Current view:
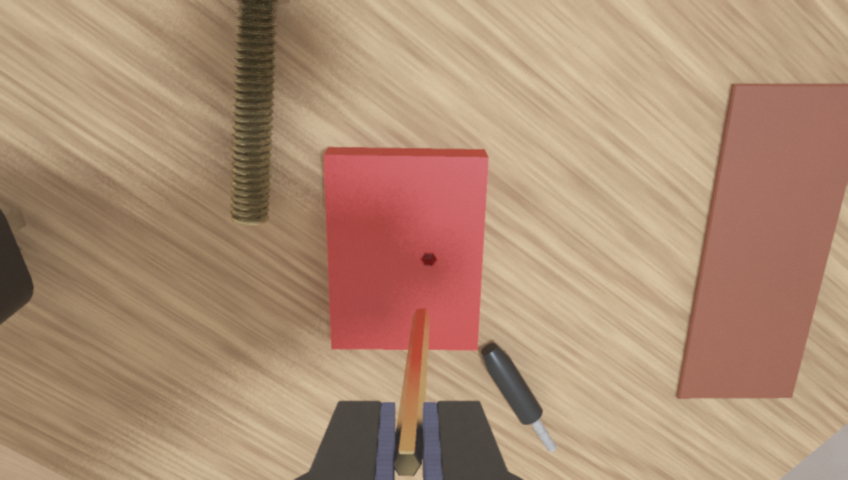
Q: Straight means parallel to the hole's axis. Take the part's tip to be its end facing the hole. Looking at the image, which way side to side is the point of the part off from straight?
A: Right
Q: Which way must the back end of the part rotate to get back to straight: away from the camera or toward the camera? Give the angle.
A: Away from the camera, 11.8°
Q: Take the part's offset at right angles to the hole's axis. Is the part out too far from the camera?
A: No
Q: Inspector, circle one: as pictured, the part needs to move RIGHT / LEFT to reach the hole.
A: Right
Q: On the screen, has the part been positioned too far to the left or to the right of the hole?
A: It has been positioned too far to the left.
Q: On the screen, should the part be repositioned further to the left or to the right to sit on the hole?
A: It should be repositioned further to the right.
